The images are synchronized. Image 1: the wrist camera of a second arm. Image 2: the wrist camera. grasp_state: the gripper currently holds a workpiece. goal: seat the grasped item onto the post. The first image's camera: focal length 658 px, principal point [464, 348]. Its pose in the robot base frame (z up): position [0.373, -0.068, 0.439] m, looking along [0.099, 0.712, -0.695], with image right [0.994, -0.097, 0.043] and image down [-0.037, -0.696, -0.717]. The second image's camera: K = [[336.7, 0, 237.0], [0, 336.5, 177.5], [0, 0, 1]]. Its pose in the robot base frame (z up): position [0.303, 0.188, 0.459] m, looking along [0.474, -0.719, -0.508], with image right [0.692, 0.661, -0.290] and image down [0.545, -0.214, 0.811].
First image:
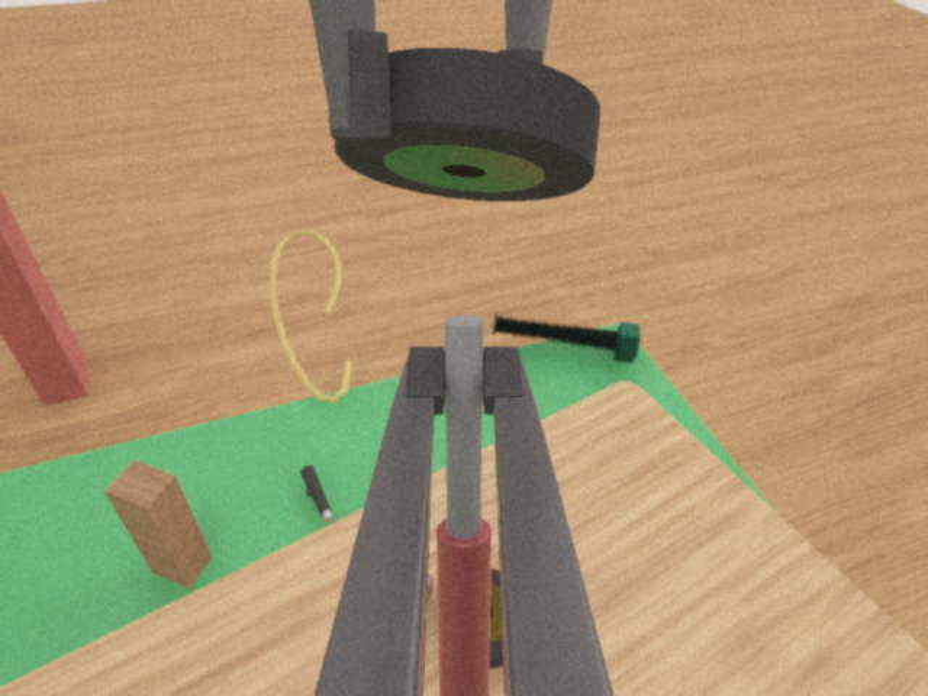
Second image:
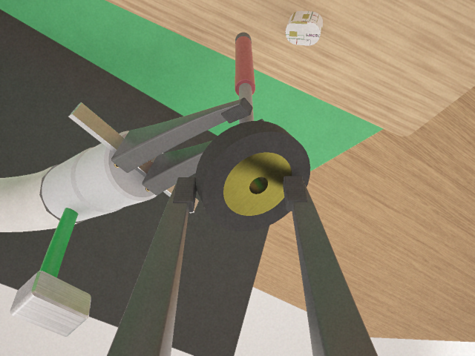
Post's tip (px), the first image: [463, 320]
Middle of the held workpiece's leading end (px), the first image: [463, 171]
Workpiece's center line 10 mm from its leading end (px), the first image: [468, 126]
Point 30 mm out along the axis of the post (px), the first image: [463, 195]
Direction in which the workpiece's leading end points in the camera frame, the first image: [-0.10, 1.00, 0.00]
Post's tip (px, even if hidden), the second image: [247, 134]
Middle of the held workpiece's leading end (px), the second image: [248, 171]
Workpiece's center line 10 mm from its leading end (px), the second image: [255, 181]
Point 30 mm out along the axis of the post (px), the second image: [248, 165]
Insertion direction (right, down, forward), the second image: [0.00, -0.66, 0.75]
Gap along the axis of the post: 35.3 mm
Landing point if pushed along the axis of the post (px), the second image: [246, 134]
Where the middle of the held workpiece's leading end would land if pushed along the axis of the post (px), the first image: [463, 321]

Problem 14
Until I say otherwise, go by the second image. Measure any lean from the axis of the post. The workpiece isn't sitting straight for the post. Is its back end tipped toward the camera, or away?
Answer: Toward

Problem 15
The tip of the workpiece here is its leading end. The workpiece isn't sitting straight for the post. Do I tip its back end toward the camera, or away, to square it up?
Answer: Away

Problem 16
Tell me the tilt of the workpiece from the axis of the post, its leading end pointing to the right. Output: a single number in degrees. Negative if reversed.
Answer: -20.1

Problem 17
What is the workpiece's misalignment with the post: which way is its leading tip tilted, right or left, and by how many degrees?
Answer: Left, 20.1 degrees

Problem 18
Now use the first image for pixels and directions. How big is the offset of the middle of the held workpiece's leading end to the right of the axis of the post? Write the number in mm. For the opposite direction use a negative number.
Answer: 0.0

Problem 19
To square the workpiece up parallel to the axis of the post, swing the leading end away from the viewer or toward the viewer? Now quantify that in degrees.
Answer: 20.6 degrees away

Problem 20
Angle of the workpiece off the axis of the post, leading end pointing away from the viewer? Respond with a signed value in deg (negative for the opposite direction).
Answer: -20.6
